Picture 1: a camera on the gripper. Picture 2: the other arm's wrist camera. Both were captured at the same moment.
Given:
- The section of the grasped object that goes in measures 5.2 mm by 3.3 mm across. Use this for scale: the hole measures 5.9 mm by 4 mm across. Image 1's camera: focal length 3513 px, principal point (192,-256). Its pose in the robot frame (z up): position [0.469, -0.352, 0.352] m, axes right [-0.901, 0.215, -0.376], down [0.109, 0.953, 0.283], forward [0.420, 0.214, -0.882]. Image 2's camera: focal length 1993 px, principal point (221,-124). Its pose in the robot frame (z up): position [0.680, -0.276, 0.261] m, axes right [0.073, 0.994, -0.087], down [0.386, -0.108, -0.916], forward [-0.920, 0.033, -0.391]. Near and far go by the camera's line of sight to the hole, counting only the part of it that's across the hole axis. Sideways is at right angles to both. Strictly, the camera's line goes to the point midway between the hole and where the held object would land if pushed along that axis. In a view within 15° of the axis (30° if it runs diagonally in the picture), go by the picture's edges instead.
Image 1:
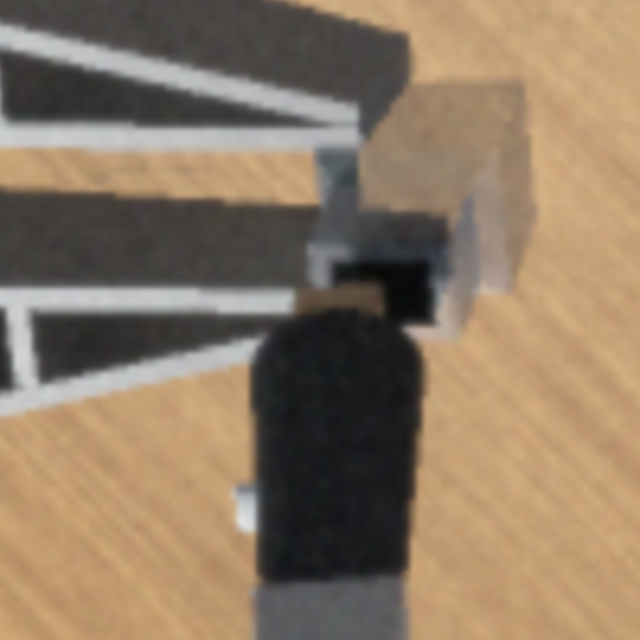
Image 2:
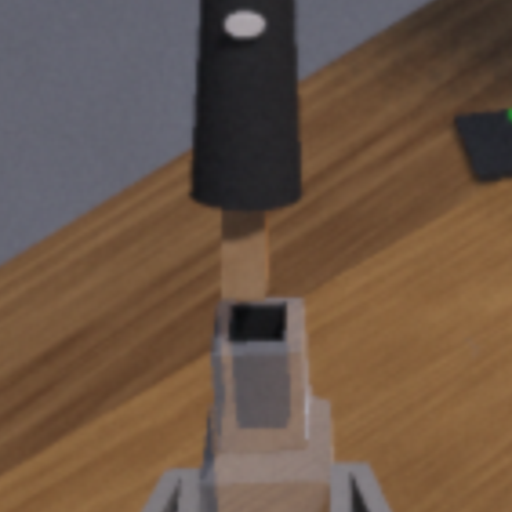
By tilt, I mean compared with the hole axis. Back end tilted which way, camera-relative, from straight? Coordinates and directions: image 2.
Away from the camera.
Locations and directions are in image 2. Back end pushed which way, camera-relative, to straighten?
Toward the camera.
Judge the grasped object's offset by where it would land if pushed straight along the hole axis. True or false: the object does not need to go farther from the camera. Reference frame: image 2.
False
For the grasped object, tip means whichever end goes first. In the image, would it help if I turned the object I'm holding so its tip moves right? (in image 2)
Yes
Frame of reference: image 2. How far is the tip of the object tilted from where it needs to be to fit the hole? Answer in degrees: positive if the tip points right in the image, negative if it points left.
-5°
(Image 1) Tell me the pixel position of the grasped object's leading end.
(339,309)
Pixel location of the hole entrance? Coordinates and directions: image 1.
(382,293)
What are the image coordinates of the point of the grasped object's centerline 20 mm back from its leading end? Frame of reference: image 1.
(334,489)
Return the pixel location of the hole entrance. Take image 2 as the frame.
(257,322)
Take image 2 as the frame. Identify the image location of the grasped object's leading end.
(245,291)
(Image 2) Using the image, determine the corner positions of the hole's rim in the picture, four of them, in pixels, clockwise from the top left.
(234,305), (284,303), (282,339), (230,341)
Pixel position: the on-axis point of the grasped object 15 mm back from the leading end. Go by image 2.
(246,96)
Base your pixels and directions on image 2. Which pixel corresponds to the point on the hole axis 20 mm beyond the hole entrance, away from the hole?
(239,79)
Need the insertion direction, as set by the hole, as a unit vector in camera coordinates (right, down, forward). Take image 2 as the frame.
[0.07, 0.97, 0.25]
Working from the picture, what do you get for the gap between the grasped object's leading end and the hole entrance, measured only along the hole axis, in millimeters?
4
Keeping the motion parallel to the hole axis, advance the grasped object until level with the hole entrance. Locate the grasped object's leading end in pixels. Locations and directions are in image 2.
(248,334)
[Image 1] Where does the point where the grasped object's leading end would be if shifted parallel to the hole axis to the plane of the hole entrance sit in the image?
(350,283)
